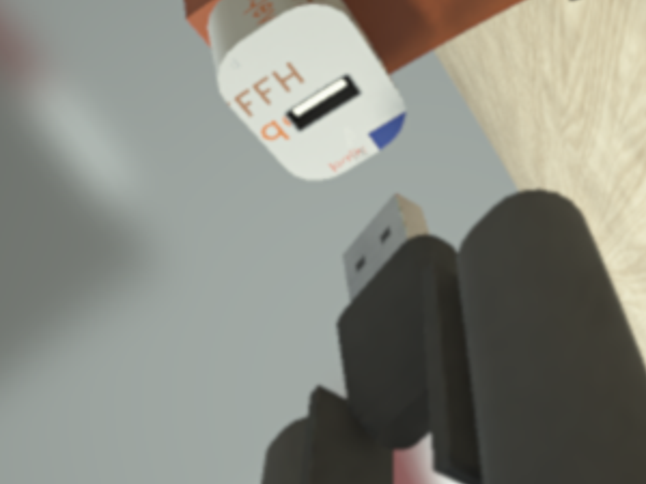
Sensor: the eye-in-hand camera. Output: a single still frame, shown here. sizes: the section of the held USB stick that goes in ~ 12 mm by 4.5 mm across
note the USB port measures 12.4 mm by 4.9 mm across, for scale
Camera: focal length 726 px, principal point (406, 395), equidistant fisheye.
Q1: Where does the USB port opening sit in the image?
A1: (323, 103)
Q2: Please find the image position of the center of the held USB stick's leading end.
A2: (380, 230)
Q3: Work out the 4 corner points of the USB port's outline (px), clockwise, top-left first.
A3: (283, 113), (347, 73), (362, 93), (299, 132)
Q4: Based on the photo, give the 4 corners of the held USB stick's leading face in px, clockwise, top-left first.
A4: (395, 191), (422, 206), (367, 268), (341, 255)
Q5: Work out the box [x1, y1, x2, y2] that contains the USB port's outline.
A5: [283, 73, 362, 132]
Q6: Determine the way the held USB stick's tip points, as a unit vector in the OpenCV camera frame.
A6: [-0.16, -0.75, 0.65]
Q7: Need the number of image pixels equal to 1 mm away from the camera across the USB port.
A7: 4.9
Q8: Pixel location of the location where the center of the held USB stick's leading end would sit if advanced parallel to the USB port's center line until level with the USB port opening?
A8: (327, 100)
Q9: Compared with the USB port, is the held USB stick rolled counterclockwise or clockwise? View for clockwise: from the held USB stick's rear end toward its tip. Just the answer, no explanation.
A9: Counterclockwise
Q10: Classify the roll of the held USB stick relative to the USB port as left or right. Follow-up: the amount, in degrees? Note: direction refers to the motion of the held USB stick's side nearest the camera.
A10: 23.7° left
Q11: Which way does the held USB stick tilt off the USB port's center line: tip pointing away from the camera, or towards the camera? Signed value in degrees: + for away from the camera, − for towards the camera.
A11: 8.3
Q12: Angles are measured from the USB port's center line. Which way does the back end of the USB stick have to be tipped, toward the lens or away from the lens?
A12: Away from the lens
